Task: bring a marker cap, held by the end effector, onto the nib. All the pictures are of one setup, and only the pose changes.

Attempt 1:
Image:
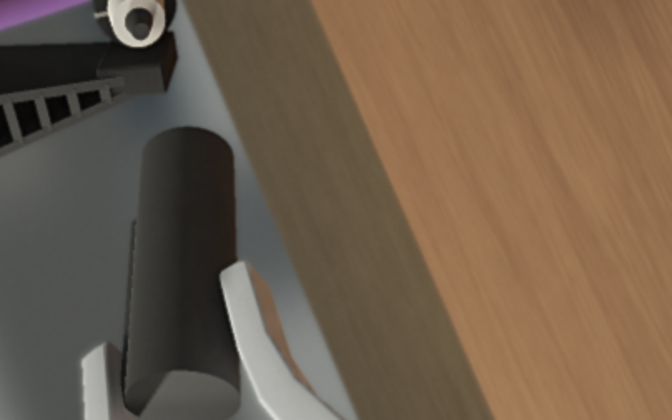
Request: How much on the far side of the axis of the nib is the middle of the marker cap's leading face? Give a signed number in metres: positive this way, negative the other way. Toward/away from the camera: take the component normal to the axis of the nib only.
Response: +0.0022

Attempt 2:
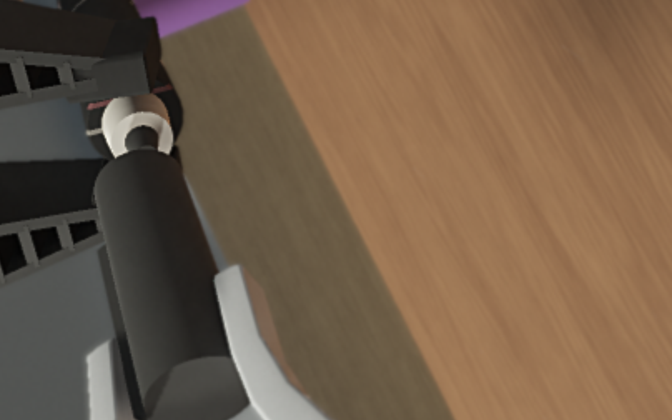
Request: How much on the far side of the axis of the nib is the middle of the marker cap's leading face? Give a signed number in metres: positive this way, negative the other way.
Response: +0.0013

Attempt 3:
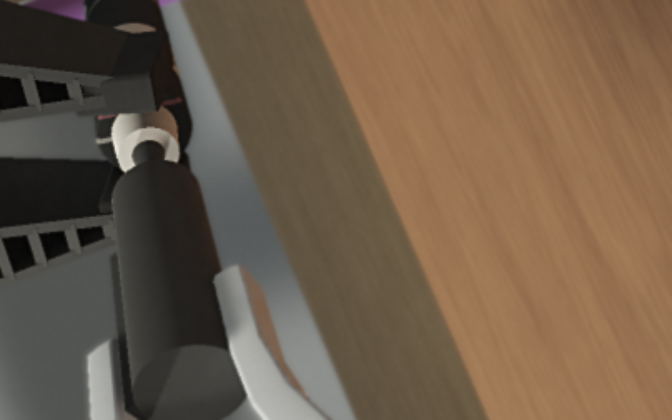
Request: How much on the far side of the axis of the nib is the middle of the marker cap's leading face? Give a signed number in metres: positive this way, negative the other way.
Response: 0.0000

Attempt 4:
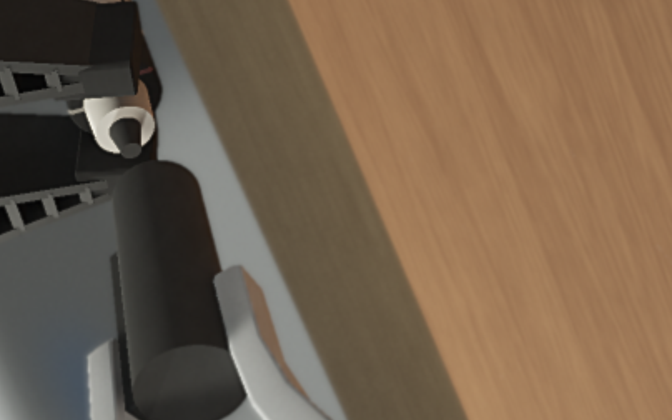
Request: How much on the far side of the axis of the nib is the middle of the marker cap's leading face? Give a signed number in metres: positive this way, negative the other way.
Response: -0.0019

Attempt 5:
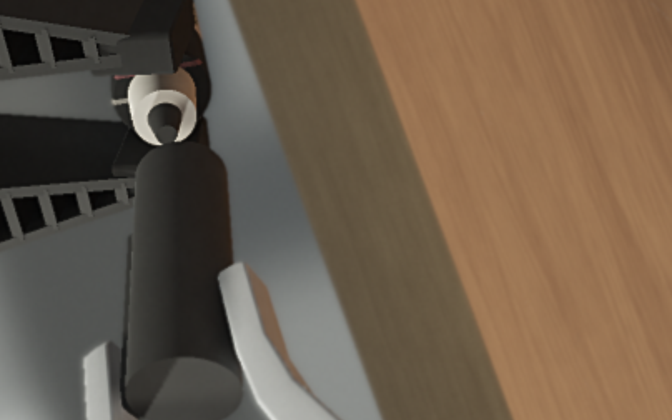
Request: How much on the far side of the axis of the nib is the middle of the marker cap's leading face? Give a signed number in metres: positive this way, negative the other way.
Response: +0.0034

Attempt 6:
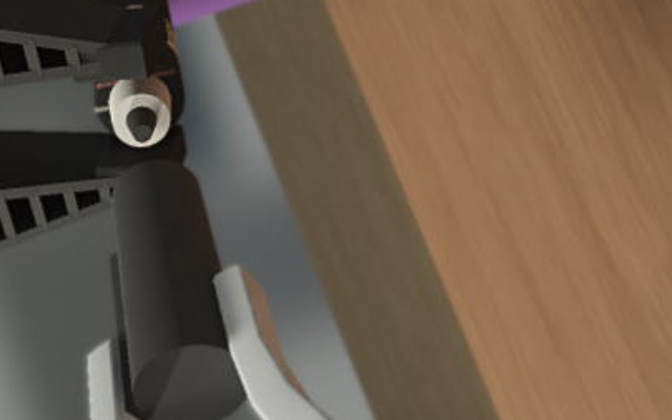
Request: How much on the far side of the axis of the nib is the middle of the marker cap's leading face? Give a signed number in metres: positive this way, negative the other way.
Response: +0.0006

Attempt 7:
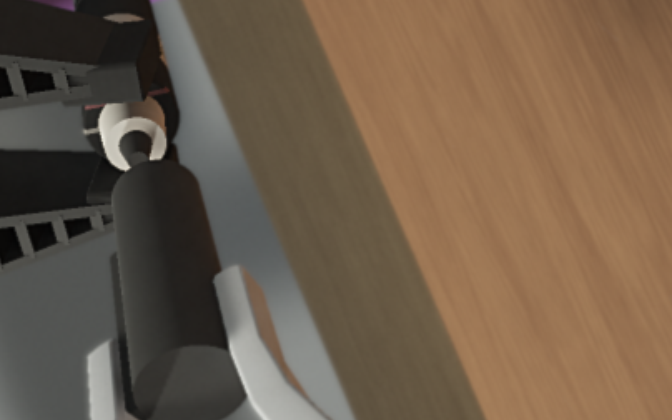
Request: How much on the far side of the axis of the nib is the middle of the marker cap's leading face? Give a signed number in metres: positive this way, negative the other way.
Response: +0.0024

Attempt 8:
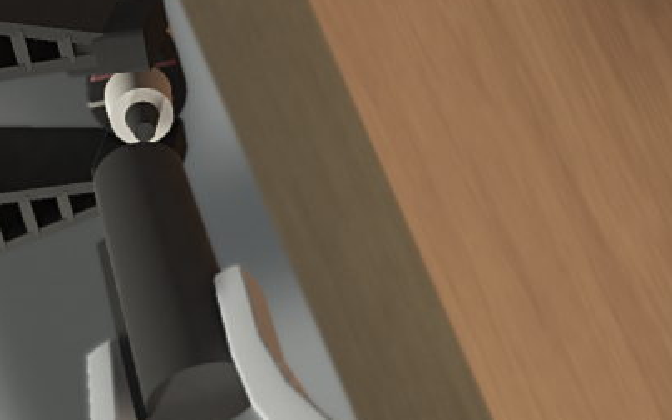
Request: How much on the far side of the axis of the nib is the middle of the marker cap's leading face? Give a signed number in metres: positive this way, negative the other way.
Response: +0.0027
